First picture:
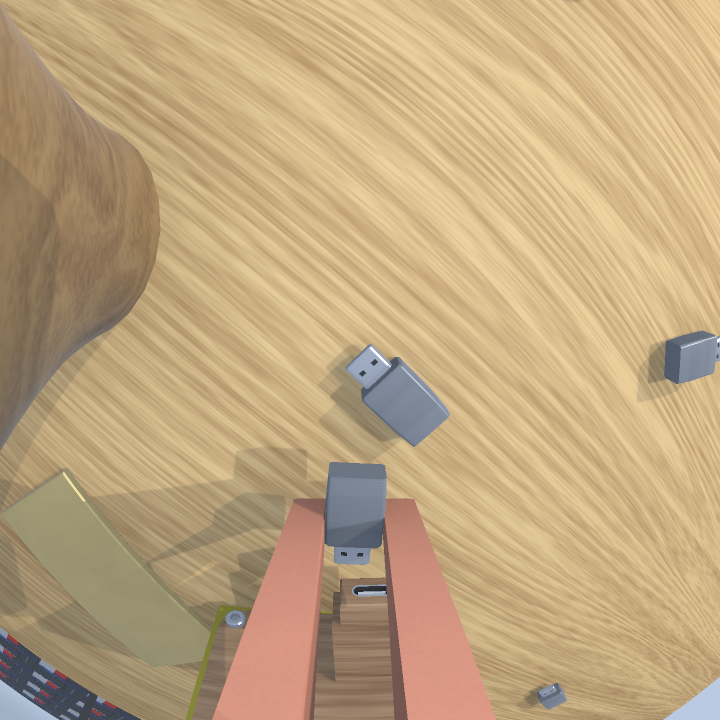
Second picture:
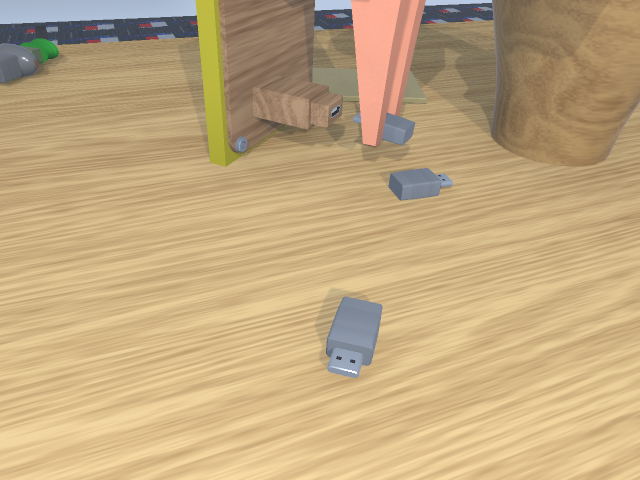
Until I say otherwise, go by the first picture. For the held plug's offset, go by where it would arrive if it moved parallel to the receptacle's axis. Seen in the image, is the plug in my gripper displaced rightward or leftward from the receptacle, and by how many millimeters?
Leftward, 4.9 mm

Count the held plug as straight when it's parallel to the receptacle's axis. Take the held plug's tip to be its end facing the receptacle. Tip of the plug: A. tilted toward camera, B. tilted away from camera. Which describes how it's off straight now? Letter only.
A

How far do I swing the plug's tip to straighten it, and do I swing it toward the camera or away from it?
5°, away from the camera

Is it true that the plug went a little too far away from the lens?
Yes

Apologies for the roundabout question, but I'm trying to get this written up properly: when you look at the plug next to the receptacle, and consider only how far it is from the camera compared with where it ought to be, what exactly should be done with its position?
Move it closer to the camera

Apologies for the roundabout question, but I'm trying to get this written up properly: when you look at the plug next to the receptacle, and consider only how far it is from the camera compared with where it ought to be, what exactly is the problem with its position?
It's too far from the camera

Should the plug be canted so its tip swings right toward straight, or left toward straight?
Right

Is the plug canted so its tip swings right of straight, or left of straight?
Left

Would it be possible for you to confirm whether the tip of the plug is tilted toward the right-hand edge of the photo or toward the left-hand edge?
It is tilted toward the left-hand edge.
